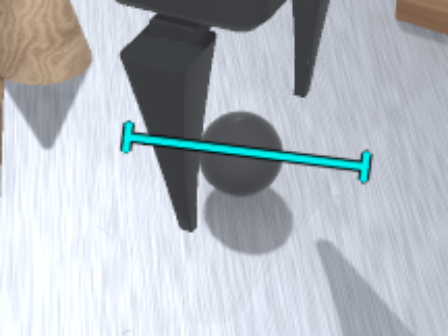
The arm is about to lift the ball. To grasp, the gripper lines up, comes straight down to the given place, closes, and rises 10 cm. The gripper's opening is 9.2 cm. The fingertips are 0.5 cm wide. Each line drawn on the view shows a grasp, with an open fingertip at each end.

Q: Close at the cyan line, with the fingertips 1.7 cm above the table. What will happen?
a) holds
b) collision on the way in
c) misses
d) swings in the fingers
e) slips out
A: a
